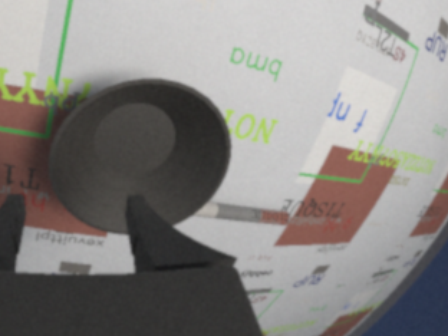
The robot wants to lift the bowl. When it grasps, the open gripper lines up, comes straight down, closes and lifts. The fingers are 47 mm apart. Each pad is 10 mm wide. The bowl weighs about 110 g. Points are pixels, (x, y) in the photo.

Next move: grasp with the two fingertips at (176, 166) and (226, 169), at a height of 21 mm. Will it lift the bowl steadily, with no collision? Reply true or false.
false
